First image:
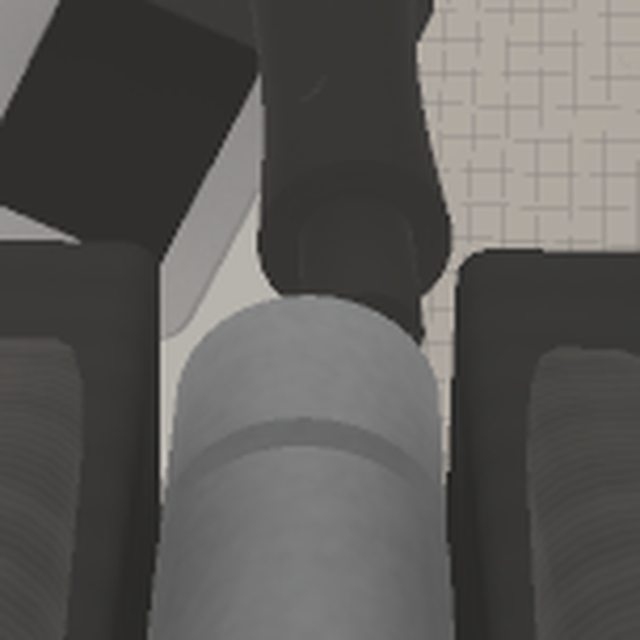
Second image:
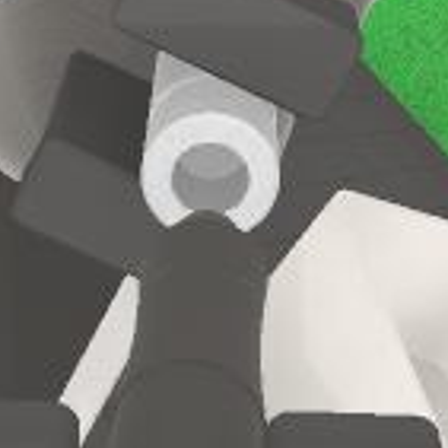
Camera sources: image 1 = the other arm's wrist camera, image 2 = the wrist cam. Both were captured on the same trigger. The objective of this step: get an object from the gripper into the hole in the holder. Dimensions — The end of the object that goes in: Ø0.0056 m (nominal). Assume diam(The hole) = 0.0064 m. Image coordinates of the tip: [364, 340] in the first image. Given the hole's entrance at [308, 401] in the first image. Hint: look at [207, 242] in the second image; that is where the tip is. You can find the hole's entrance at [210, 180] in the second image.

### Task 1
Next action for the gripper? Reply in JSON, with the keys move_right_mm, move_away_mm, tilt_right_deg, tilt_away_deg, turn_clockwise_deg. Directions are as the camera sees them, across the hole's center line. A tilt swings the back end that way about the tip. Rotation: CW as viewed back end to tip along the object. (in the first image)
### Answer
{"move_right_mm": -2.5, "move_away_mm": -1.1, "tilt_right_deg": 3, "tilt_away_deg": 3, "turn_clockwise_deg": 0}
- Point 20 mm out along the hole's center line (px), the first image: [315, 142]
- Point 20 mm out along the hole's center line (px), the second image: [205, 303]
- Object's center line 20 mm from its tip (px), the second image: [195, 361]
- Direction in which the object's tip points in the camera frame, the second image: [0.03, -0.16, 0.99]
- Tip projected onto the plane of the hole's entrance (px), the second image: [208, 210]
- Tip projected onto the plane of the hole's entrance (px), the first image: [365, 424]
